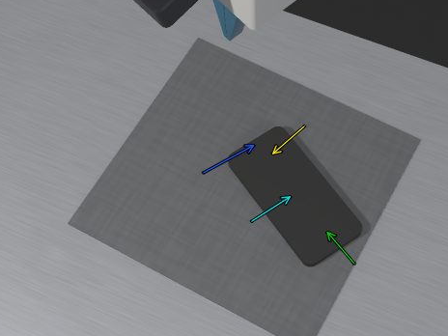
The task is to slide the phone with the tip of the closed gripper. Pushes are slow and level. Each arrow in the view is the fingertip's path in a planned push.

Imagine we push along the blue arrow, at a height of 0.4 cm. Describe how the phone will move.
It slides, and turns clockwise by about 20° (seen from above).

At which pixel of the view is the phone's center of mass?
(293, 194)

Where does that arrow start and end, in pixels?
From (203, 172) to (253, 145)
